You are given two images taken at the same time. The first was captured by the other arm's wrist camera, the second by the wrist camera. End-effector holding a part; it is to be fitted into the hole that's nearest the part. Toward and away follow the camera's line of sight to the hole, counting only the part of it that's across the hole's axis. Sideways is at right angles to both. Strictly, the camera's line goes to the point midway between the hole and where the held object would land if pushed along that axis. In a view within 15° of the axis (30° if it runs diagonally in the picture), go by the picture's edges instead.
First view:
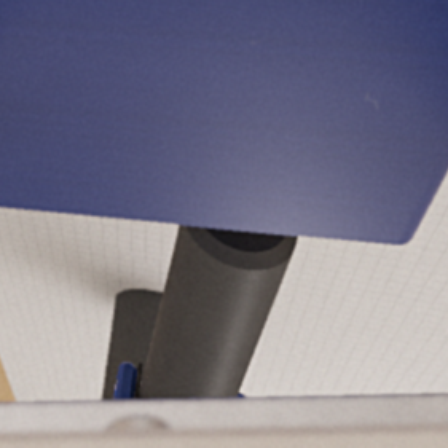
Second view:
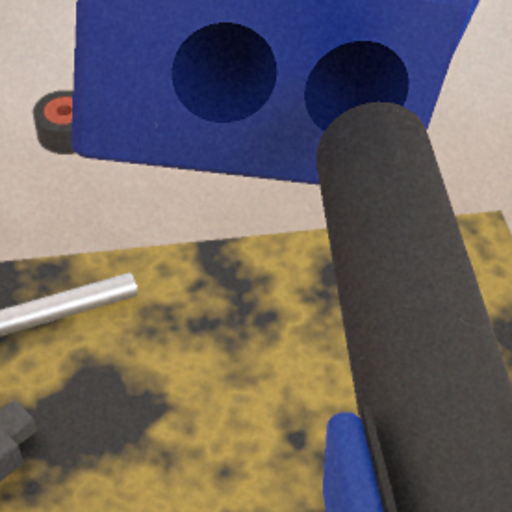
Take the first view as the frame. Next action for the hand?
It's lined up and straight, so guide it straight in.
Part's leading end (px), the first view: (241, 213)
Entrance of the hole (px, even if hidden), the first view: (266, 134)
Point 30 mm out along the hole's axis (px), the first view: (231, 247)
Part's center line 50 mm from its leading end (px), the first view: (195, 361)
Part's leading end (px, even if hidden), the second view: (370, 148)
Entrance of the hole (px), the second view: (356, 91)
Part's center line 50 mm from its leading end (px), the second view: (419, 345)
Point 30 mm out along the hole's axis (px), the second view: (378, 181)
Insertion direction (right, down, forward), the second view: [-0.01, -0.73, 0.69]
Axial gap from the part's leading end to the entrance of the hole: 19.9 mm
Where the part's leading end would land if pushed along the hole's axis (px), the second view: (356, 91)
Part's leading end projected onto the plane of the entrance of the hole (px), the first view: (266, 135)
